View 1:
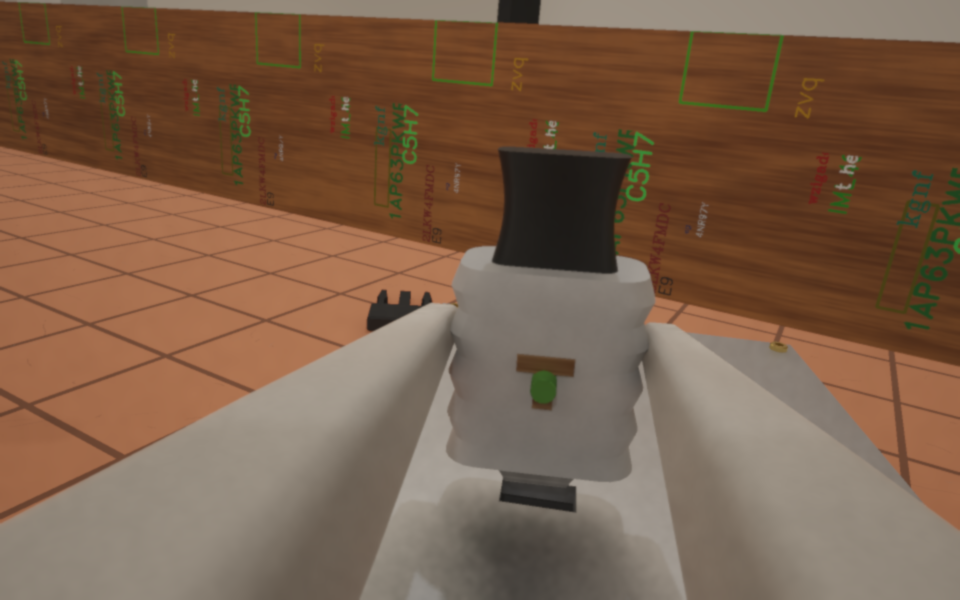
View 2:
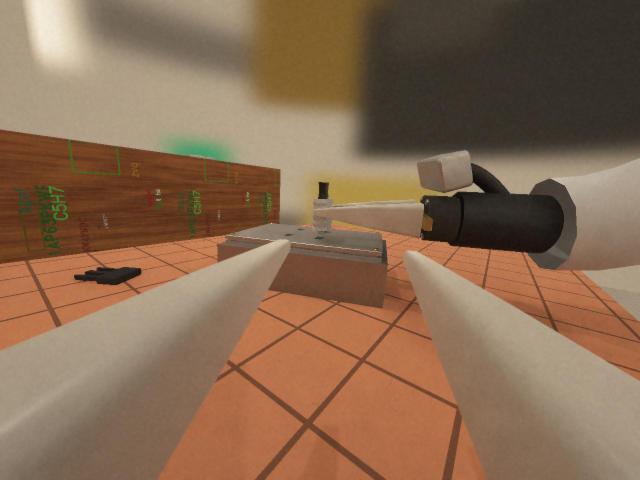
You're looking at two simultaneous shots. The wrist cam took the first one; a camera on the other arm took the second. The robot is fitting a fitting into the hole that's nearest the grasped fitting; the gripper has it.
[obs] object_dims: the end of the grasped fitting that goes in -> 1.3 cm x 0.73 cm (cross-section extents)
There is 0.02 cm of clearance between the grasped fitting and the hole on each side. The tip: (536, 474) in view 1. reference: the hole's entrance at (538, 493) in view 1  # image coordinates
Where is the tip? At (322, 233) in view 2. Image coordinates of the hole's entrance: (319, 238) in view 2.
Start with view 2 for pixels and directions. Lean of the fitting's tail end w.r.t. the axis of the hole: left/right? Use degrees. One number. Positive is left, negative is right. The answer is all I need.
1
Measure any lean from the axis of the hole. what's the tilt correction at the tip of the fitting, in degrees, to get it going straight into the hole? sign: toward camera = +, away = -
+2°
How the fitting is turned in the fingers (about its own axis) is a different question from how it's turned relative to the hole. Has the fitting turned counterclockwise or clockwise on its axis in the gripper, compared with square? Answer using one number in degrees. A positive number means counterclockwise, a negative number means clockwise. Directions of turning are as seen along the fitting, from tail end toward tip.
0
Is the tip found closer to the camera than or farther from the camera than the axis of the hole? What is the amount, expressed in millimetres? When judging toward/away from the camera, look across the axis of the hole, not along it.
2 mm closer
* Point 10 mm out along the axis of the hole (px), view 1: (544, 444)
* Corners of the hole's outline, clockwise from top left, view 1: (502, 475), (576, 486), (576, 512), (498, 501)
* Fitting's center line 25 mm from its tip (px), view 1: (547, 338)
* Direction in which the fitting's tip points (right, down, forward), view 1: [-0.05, 0.95, 0.31]
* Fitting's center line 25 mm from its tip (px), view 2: (322, 210)
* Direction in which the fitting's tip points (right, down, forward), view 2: [-0.04, 0.97, 0.23]
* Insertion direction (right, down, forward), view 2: [-0.05, 0.98, 0.20]
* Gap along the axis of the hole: 6 mm
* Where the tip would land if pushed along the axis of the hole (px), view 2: (321, 238)
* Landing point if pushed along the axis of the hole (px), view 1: (532, 502)
